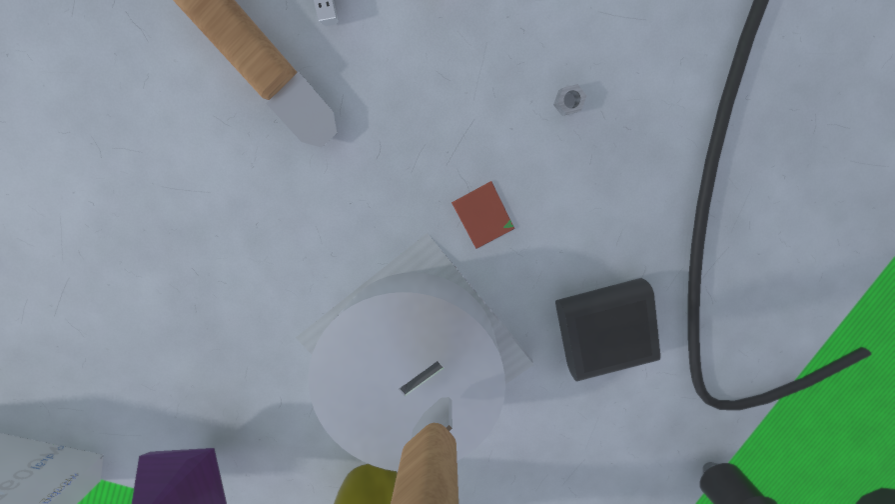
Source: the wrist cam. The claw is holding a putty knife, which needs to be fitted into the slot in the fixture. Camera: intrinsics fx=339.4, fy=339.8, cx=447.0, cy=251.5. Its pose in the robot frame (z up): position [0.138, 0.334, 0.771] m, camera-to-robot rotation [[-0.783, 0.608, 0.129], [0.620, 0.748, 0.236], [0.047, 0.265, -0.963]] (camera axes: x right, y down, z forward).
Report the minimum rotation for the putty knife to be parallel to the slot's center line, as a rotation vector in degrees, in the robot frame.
[-6, 6, 1]
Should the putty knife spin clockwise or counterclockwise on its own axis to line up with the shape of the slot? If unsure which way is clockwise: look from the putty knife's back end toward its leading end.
Clockwise
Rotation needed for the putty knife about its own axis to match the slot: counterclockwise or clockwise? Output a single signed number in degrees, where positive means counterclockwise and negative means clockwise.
-4
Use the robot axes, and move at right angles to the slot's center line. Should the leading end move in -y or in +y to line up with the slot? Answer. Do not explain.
-y
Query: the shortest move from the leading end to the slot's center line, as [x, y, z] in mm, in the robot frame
[-0.4, -10.7, -1.1]
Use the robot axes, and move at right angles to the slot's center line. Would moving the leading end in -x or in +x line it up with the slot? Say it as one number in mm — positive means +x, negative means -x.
0
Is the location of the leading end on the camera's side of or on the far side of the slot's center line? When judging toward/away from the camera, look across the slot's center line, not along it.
Far side
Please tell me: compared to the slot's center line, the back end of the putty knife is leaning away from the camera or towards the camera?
Towards
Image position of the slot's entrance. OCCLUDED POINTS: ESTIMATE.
(420, 378)
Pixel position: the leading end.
(433, 406)
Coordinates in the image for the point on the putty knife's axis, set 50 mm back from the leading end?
(426, 481)
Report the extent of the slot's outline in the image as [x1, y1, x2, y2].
[399, 361, 442, 395]
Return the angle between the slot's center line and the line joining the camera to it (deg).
32°
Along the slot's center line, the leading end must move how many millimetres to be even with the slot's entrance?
9 mm
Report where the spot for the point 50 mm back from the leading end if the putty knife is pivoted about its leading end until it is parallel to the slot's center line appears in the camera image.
(424, 502)
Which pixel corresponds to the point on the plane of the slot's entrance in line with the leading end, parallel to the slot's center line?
(434, 394)
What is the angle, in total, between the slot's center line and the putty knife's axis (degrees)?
9°
